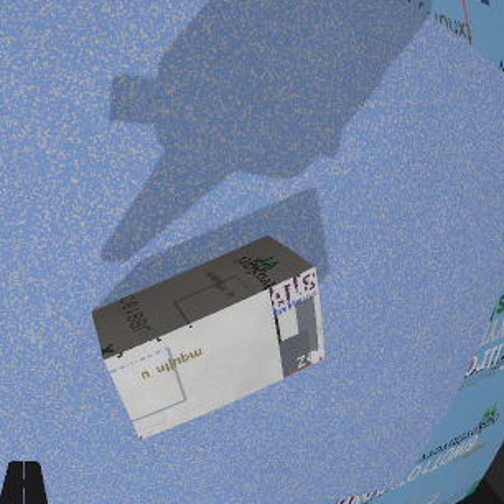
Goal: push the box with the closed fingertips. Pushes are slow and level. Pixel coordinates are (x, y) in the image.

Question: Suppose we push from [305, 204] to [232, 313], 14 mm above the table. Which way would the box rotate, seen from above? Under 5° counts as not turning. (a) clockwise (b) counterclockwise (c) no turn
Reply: a
